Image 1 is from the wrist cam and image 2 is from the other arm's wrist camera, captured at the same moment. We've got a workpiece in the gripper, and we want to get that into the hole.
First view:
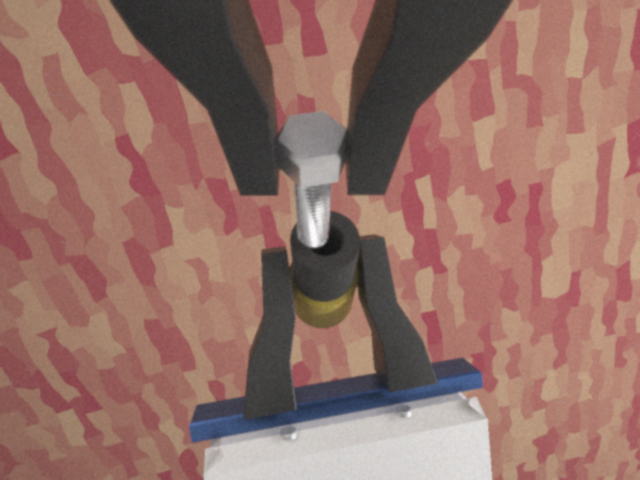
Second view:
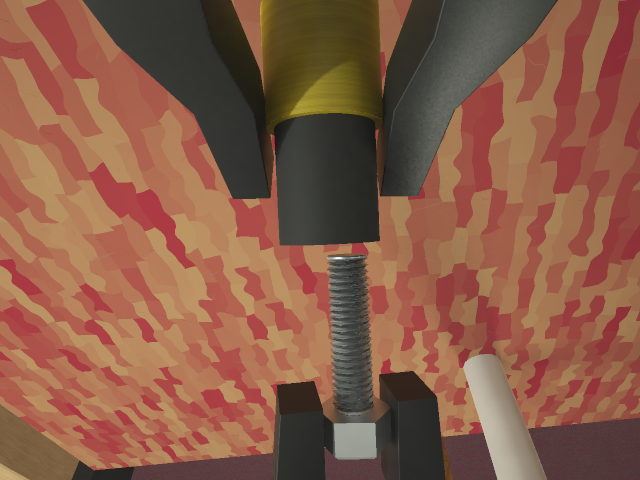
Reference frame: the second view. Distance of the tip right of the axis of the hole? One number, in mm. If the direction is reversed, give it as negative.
3
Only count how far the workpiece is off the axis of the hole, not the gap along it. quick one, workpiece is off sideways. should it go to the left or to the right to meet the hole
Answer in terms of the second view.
to the left
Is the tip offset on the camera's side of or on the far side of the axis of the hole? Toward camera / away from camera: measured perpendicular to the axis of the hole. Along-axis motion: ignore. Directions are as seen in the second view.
far side
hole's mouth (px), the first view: x=325, y=239
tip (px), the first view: x=312, y=234
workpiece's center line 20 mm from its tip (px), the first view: x=312, y=188
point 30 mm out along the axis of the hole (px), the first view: x=328, y=165
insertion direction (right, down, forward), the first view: [-0.01, 0.49, 0.87]
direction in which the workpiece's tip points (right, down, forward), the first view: [-0.01, 0.49, 0.87]
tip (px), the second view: x=346, y=254
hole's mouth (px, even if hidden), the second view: x=329, y=242
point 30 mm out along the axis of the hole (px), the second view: x=336, y=401
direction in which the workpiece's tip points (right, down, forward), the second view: [-0.04, -1.00, -0.03]
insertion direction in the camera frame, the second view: [-0.04, -1.00, -0.03]
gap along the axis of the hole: 2 mm
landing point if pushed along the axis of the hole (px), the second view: x=346, y=241
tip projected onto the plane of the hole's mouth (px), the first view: x=312, y=239
